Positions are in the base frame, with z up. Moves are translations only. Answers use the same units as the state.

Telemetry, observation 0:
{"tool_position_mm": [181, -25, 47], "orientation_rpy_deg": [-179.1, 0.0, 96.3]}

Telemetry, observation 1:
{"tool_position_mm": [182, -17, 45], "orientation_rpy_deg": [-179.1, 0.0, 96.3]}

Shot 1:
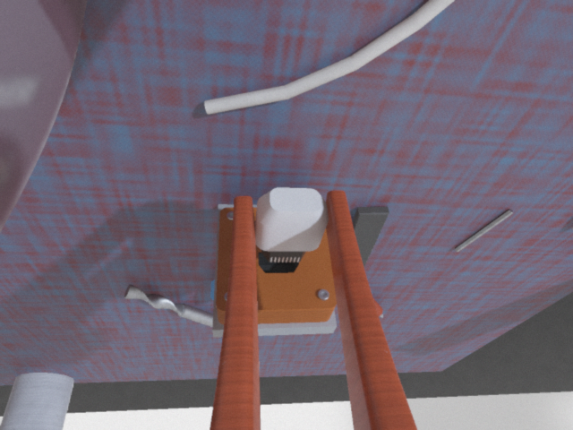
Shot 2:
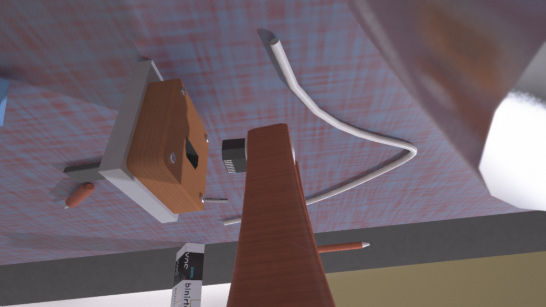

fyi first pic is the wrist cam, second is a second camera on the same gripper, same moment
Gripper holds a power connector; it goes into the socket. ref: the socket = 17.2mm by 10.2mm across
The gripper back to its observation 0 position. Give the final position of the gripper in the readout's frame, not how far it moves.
[181, -25, 47]
